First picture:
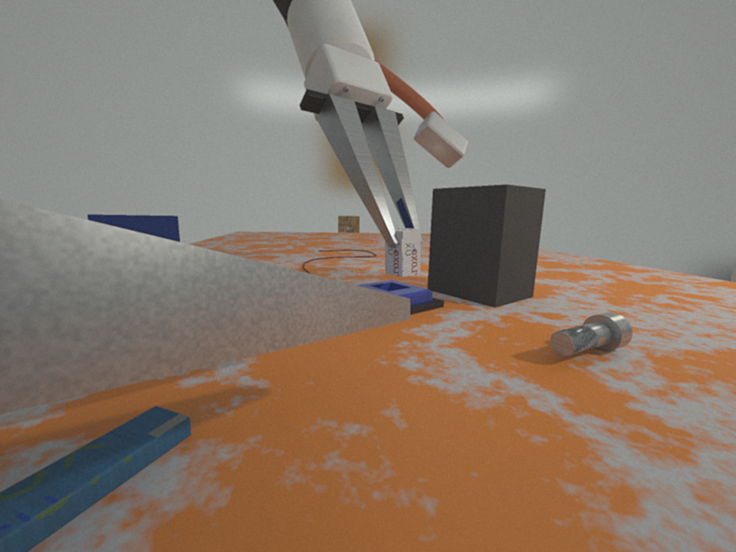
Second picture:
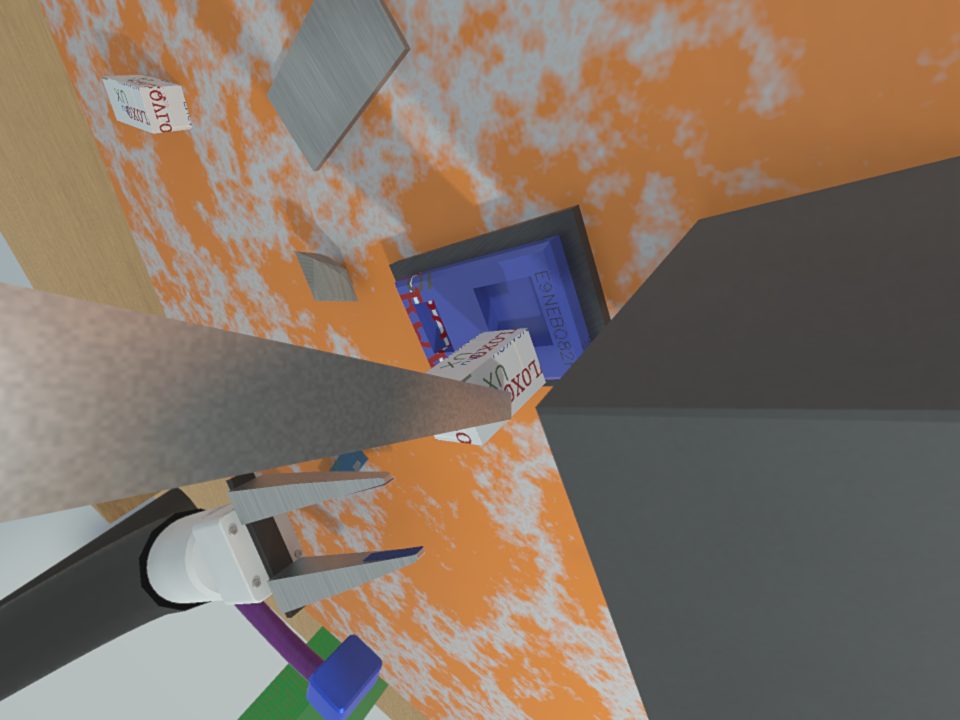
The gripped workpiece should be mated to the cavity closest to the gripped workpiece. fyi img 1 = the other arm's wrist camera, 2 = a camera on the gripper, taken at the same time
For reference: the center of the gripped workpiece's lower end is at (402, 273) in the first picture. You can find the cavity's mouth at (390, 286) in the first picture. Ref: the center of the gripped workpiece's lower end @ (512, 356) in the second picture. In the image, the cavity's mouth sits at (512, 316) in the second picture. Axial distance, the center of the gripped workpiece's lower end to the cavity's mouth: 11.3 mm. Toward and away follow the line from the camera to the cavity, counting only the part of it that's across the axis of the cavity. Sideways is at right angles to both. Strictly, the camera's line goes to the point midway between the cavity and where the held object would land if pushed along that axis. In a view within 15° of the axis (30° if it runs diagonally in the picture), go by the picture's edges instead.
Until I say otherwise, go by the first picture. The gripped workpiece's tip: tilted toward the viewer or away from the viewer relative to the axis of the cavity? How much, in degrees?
2° away
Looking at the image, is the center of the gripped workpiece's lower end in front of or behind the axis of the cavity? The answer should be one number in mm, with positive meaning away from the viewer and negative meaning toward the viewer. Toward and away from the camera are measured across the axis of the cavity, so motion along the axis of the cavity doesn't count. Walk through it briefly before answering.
The first picture: tip at (402, 273), cavity at (390, 286)
The second picture: tip at (512, 356), cavity at (512, 316)
Let g be the gap along the axis, d the offset away from the first picture's camera, and s the offset to the right in the first picture
s ≈ 8.8 mm
In the first picture it looks 10.0 mm out along the axis: 0.98 g + 0.22 d = 10.0
In the second picture it looks 7.5 mm out along the axis: 0.64 g - 0.7 d - 0.31 s = 7.5
Solving: g = 11.2 mm, d = -4.4 mm
=> -4.4
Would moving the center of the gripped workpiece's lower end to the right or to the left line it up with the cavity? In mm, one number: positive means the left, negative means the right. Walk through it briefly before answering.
Tip at (402, 273), cavity at (390, 286)
Gap along the axis ≈ 11.3 mm
Pushed straight in, it lands at (402, 288)
Its miss has a component of 11.9 px to the right
Scale that way ≈ 1.35 px/mm
Offset = 11.9 / 1.35 = 8.8 mm
=> 8.8
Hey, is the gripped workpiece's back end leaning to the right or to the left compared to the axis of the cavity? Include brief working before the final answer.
Tip at (402, 273)
30 mm back along its center line: (402, 232)
If it were straight, that would be at (404, 231)
The difference has a component of 1.9 px to the left
At about 1.41 px/mm, that's 1.9 / 1.41 = 1.3 mm
Its back end leans asin(1.3 / 30) = 2° that way, so its tip points to the right
=> Left
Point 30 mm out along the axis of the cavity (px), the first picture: (391, 246)
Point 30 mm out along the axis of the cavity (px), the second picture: (457, 360)
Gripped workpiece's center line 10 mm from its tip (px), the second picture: (493, 372)
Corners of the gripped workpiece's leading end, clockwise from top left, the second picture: (481, 332), (527, 327), (545, 382), (500, 382)
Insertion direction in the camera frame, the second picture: [0.55, -0.47, 0.69]
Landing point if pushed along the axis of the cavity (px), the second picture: (530, 340)
